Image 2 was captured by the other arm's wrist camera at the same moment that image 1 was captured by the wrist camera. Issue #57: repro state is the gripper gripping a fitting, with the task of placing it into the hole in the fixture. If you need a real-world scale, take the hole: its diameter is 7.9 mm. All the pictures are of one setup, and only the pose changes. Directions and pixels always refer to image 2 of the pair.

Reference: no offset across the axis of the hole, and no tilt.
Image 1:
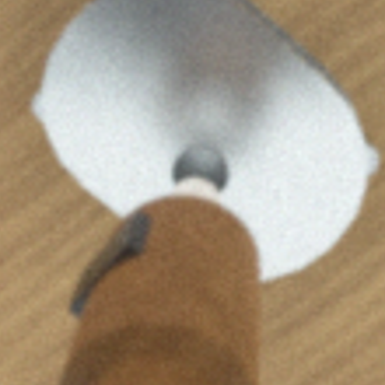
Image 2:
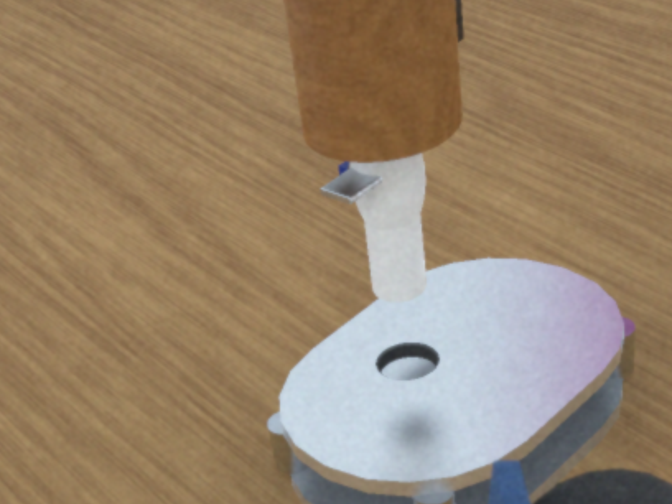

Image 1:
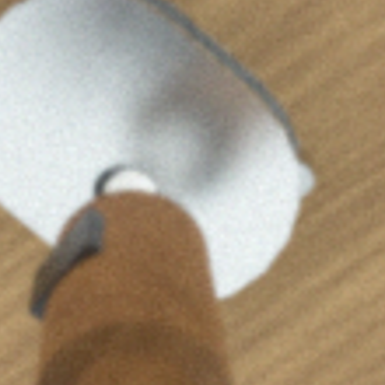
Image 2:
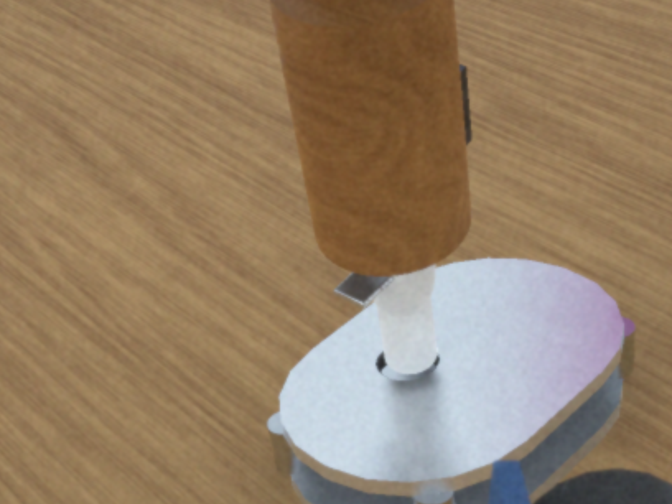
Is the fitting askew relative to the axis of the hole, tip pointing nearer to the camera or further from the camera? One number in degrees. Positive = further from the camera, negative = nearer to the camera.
10
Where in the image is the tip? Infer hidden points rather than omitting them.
x=411, y=355
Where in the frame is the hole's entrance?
x=407, y=361
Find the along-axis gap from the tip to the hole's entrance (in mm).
2

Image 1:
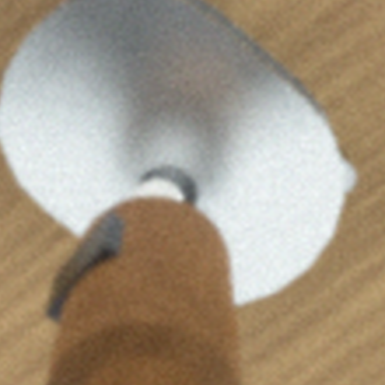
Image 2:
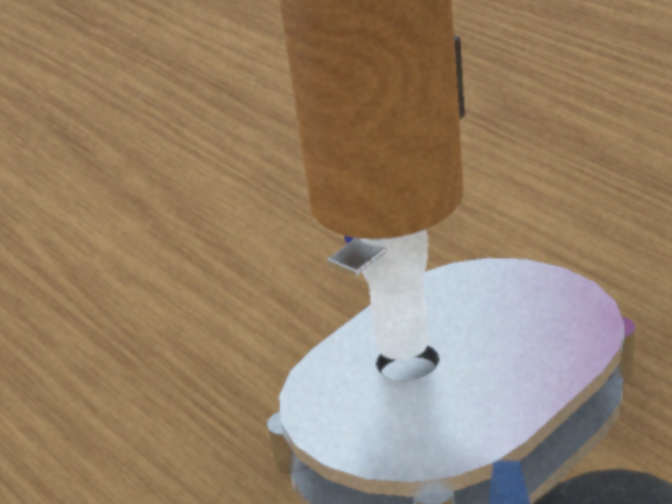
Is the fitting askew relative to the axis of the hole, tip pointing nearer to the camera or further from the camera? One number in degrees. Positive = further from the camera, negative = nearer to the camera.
2
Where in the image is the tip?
x=402, y=344
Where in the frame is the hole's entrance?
x=407, y=361
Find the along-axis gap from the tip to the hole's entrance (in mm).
2

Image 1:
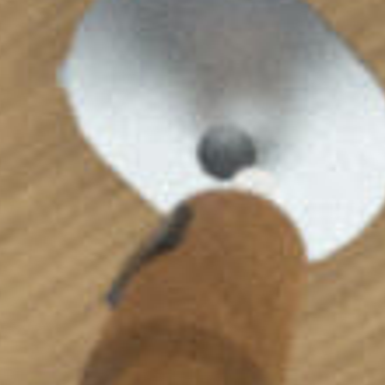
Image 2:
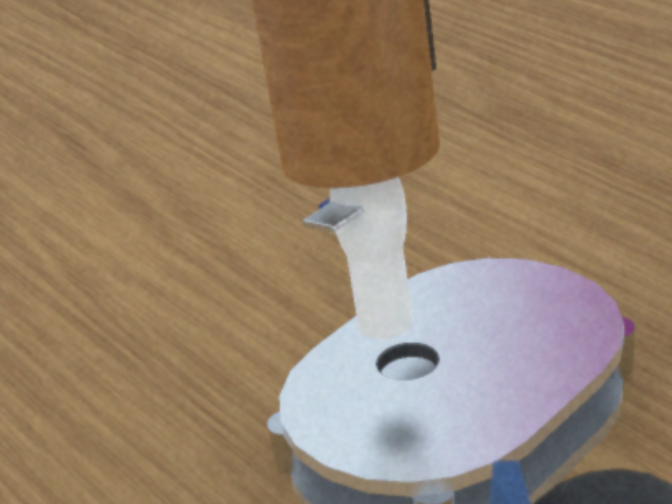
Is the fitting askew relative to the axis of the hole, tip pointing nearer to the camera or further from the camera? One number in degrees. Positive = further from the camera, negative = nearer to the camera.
-7
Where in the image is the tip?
x=386, y=326
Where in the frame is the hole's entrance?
x=407, y=361
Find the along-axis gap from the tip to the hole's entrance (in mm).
9

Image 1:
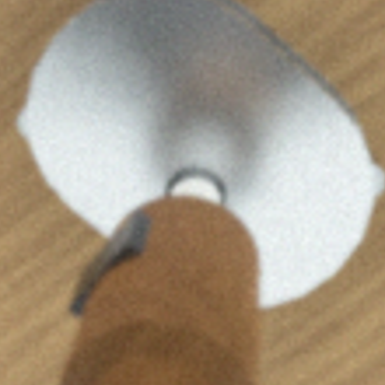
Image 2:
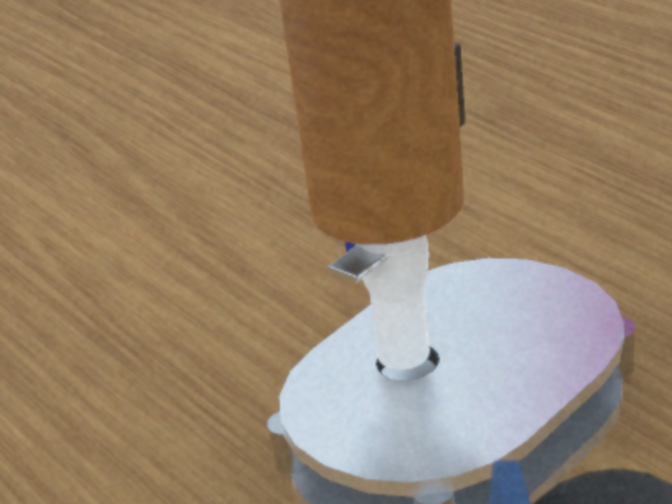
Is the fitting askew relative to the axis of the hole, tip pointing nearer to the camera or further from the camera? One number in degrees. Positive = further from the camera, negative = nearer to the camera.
0
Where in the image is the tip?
x=403, y=354
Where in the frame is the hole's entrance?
x=407, y=361
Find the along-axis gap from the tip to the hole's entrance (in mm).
1
